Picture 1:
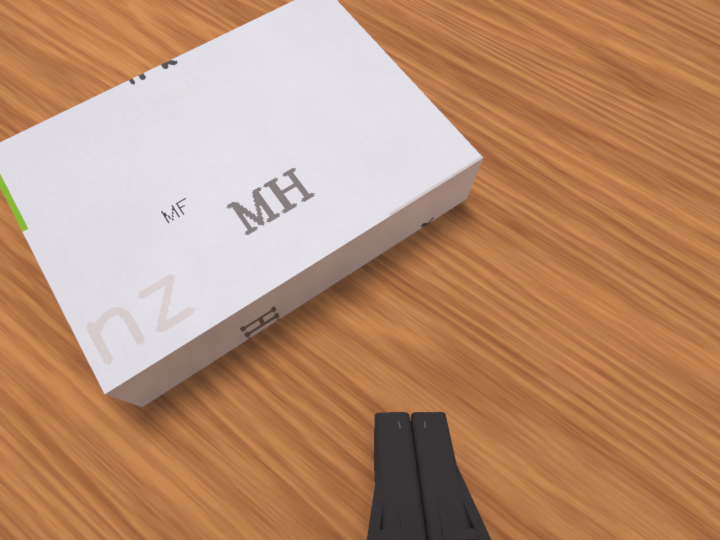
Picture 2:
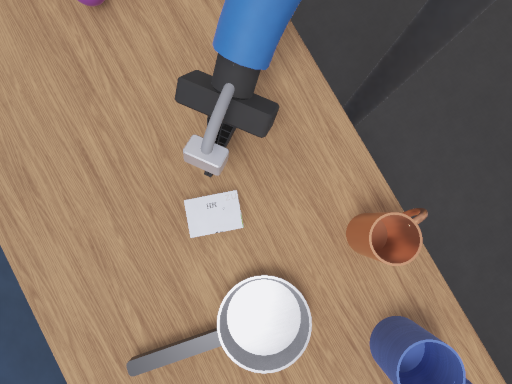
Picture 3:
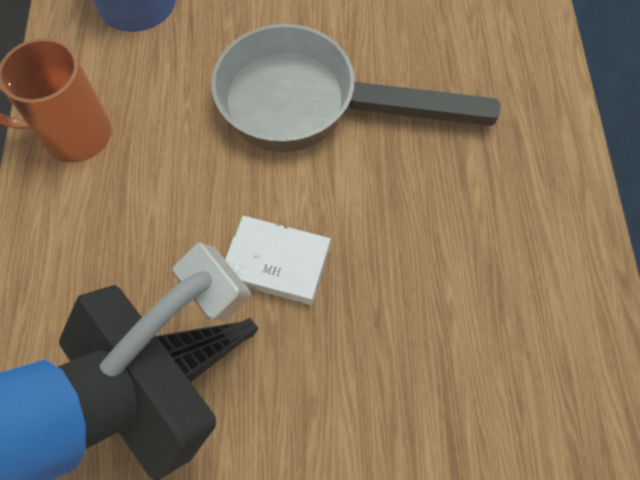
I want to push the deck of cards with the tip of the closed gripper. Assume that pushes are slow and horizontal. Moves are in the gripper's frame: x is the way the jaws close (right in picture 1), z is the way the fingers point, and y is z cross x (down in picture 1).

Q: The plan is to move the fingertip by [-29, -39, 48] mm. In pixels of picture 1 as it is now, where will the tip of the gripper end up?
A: [270, 150]

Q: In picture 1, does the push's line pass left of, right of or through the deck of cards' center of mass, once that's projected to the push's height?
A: Right of it

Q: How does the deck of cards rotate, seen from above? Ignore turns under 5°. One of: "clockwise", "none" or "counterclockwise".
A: counterclockwise

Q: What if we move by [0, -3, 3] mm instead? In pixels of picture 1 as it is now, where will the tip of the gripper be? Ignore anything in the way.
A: [407, 409]

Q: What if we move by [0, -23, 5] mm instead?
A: [411, 316]
